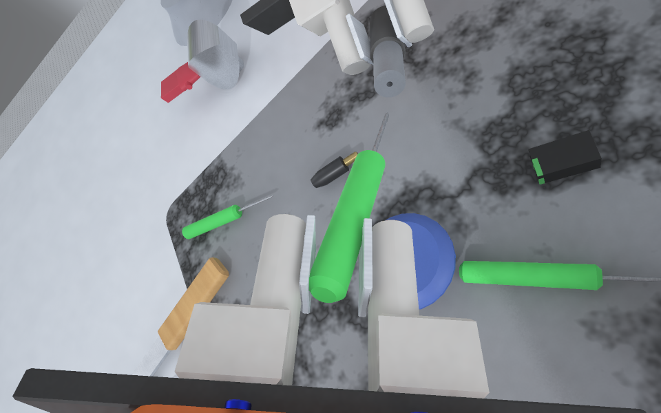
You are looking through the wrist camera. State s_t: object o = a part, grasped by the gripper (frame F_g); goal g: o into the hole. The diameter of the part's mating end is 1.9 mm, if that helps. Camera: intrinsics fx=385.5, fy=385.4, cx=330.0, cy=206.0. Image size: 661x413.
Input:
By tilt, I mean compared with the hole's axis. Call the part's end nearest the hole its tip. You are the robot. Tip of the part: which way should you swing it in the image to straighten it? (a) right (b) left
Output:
b
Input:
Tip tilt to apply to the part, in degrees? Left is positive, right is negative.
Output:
+12°
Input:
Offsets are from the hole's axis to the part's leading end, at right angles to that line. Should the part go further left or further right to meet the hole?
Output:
right
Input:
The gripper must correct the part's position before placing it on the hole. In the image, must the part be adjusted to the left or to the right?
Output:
To the right
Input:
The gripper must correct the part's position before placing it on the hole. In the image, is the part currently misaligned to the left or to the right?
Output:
To the left
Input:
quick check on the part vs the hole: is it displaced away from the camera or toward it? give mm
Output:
away from the camera, 3.3 mm
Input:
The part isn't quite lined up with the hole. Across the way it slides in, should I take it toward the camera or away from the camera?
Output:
toward
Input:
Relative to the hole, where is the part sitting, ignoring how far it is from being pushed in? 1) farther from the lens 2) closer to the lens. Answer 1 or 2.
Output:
1
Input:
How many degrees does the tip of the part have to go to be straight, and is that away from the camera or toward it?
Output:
9°, toward the camera
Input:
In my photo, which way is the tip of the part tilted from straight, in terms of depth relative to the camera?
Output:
Away from the camera
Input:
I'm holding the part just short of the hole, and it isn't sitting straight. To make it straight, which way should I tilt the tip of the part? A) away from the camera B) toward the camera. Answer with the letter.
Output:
B
